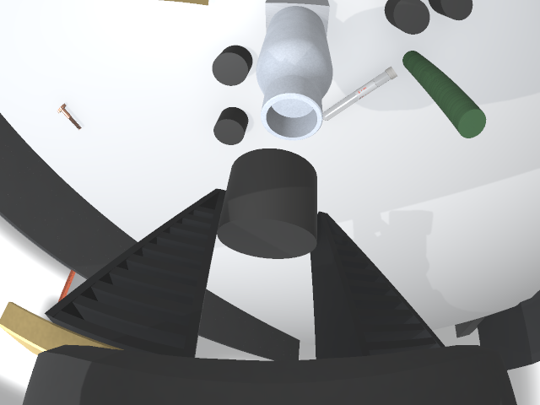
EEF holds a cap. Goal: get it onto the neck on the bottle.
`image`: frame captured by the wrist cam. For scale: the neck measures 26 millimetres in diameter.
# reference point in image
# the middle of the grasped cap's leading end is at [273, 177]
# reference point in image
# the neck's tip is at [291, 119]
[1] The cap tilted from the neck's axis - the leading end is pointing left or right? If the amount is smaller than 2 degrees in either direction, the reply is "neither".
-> neither
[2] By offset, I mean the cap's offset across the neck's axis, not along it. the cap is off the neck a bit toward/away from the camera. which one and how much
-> away, 3.4 mm
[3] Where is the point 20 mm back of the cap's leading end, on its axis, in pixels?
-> [268, 228]
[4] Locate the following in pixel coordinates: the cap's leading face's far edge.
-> [272, 200]
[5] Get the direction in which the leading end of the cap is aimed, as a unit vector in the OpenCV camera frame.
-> [0.10, -0.85, 0.52]
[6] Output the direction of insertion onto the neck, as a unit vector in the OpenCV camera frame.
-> [0.10, -0.85, 0.52]
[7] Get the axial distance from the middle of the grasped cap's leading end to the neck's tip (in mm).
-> 28.6 mm
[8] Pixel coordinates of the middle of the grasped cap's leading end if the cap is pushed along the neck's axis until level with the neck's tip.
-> [279, 124]
